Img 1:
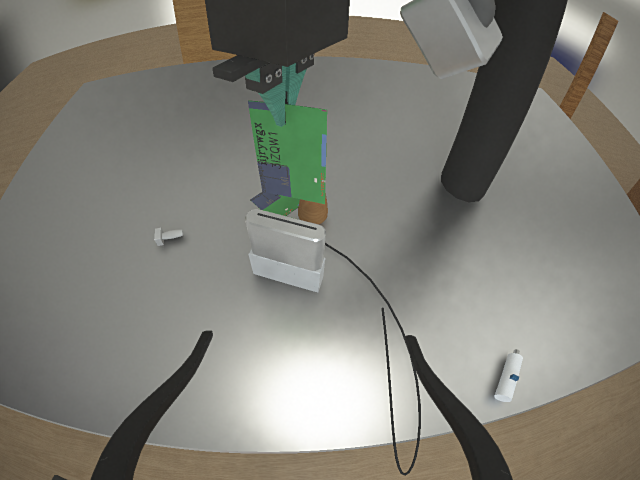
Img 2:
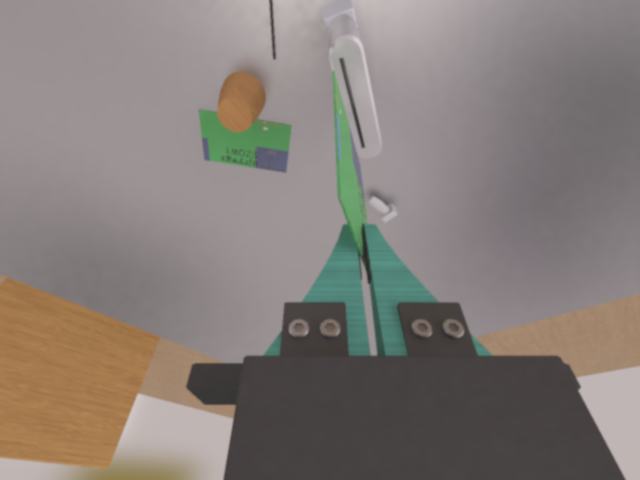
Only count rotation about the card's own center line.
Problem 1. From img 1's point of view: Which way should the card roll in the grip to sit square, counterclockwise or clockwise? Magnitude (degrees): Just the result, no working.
Clockwise, 18°
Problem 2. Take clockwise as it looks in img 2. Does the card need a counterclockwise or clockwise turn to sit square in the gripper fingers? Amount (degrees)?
Clockwise, 18°
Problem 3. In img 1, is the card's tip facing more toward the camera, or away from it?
Away
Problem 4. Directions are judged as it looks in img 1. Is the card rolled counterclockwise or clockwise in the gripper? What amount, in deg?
Counterclockwise, 18°
